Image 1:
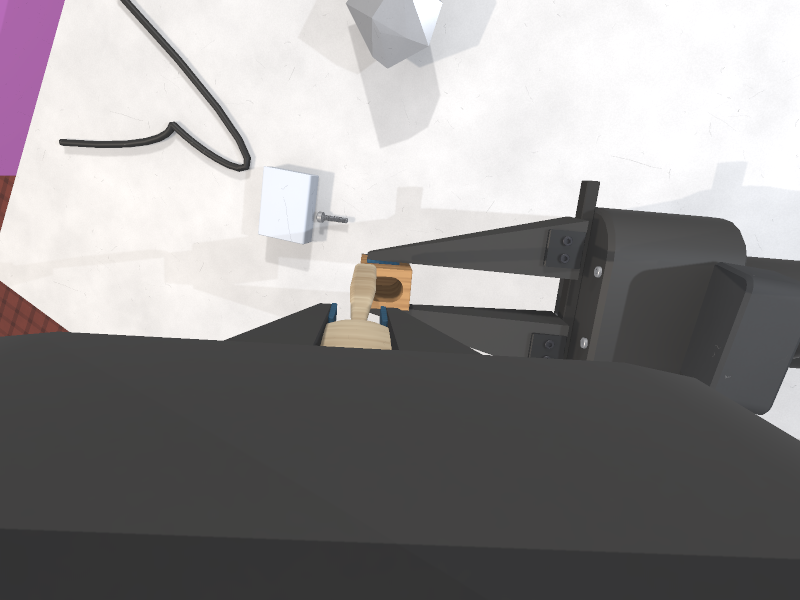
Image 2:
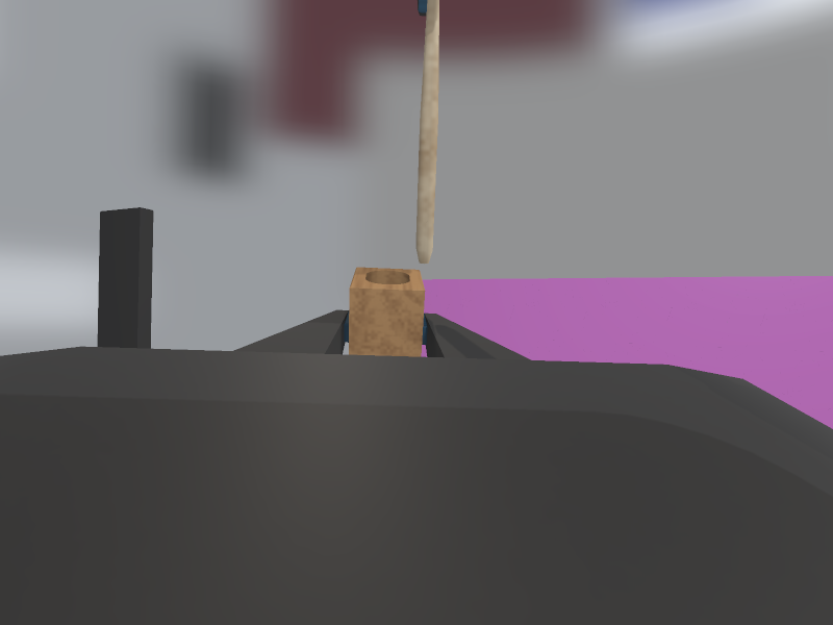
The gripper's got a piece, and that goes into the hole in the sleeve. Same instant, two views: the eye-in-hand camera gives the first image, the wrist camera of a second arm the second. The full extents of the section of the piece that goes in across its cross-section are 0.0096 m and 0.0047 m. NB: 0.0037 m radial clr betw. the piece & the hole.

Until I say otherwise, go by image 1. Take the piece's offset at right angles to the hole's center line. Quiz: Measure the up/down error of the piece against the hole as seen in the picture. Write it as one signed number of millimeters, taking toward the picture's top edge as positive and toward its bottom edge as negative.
+11.1 mm
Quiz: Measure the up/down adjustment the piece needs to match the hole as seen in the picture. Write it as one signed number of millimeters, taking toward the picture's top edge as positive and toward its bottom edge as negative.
-11.1 mm
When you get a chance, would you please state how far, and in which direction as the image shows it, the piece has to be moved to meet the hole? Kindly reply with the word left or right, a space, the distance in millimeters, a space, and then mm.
right 8.5 mm
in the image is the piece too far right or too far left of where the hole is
too far left
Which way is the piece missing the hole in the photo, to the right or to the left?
It's missing it to the left.
